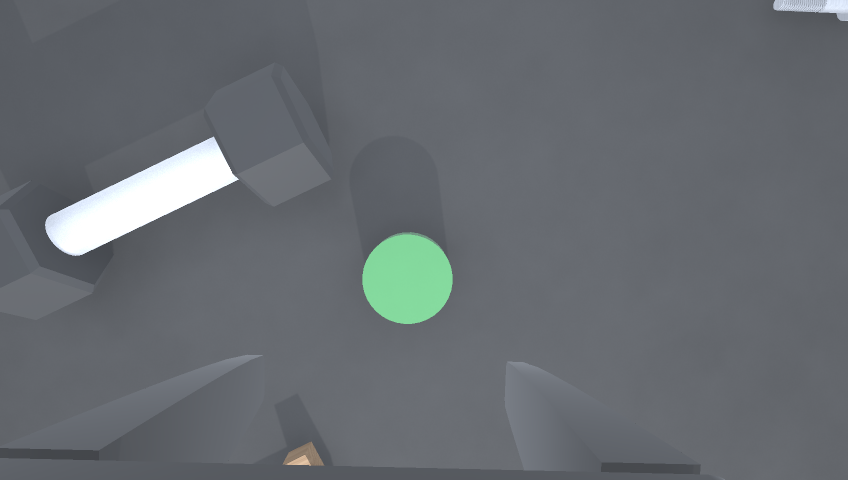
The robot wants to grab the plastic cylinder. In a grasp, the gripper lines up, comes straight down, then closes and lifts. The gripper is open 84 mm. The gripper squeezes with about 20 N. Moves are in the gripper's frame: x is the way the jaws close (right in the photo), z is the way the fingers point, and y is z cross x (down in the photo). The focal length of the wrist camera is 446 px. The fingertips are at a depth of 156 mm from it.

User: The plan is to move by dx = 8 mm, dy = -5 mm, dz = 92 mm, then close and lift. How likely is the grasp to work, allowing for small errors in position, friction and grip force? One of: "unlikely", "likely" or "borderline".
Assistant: borderline

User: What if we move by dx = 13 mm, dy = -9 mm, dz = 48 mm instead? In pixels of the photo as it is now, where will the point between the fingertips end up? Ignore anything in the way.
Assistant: [421, 320]

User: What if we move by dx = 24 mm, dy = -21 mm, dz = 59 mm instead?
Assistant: [446, 291]

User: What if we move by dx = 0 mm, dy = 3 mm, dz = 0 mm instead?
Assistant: [385, 389]

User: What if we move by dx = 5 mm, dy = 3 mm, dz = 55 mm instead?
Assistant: [404, 341]

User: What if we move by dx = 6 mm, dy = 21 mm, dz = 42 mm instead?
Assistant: [404, 389]

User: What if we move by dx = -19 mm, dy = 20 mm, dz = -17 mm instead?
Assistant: [319, 463]

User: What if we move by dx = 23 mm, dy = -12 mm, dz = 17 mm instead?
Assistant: [448, 333]

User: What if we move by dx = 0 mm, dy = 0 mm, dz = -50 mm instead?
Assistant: [369, 461]
